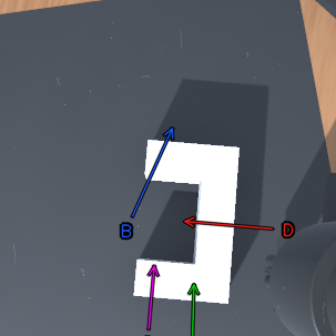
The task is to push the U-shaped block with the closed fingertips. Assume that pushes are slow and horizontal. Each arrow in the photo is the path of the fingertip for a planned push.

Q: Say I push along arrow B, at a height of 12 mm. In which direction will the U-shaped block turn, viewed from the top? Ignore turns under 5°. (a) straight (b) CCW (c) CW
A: c
